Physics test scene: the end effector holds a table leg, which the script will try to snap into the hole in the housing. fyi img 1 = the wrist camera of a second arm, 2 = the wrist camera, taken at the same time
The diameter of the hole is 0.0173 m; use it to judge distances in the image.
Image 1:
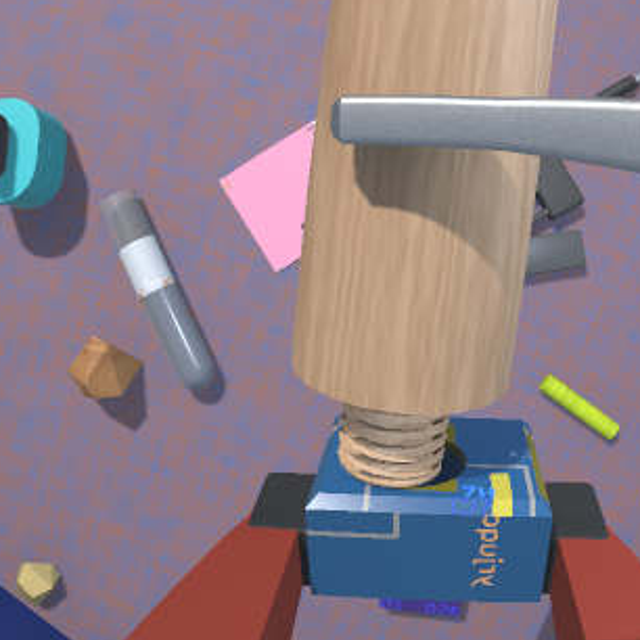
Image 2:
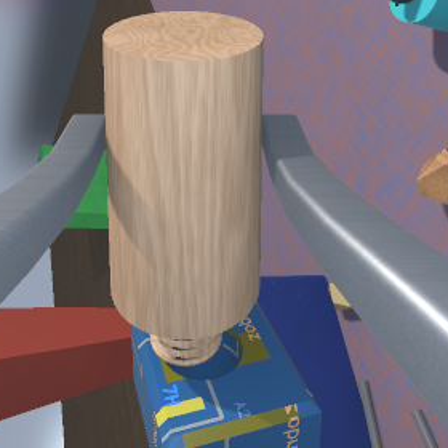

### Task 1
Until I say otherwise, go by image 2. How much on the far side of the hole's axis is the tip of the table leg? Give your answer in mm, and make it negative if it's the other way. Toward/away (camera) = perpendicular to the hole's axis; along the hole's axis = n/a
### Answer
2.2
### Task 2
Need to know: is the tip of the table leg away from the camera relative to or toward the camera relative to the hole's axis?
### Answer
Away
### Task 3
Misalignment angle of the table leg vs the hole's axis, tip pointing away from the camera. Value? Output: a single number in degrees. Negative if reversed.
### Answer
6
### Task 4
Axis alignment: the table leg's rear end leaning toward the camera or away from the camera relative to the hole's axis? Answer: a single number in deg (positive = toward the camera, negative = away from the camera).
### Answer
6
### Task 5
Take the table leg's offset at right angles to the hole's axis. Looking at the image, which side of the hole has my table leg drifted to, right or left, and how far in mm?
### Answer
Left, 3.5 mm
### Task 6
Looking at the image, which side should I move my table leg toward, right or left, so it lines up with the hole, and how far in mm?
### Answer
Right, 3.5 mm
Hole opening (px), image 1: (410, 458)
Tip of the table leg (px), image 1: (389, 461)
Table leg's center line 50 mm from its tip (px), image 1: (430, 116)
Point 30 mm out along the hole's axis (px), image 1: (414, 265)
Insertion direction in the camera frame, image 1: [-0.02, 0.91, 0.41]
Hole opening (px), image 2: (202, 347)
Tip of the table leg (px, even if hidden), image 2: (186, 337)
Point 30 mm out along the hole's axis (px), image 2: (202, 222)
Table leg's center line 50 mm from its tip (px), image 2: (184, 130)
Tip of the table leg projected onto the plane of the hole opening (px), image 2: (186, 340)
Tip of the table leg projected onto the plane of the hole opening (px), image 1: (389, 466)
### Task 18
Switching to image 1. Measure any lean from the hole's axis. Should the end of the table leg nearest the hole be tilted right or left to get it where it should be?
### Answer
right
